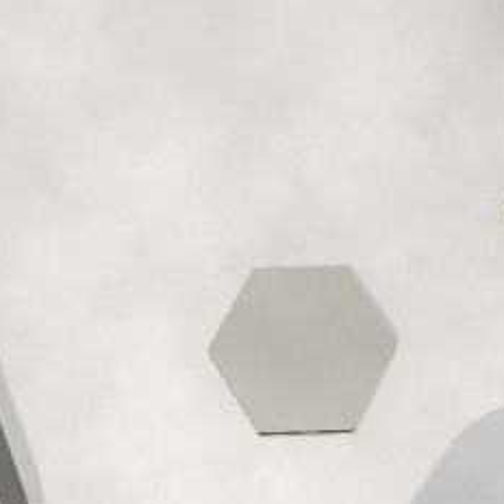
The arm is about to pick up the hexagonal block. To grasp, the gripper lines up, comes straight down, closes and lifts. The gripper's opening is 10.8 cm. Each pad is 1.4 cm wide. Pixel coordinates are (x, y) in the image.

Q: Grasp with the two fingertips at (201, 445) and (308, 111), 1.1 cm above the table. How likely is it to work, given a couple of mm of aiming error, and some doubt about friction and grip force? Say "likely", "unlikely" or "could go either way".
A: could go either way
